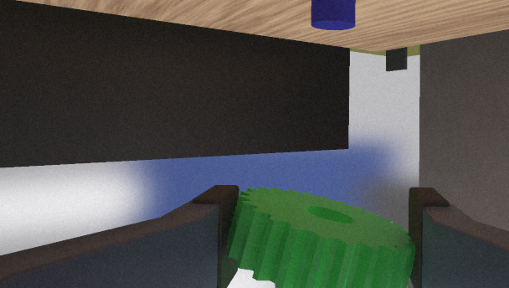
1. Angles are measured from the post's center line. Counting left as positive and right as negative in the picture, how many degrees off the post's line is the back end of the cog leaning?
14°

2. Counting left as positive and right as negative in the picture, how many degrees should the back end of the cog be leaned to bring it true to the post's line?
-14°

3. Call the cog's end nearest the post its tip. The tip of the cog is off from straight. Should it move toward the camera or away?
toward
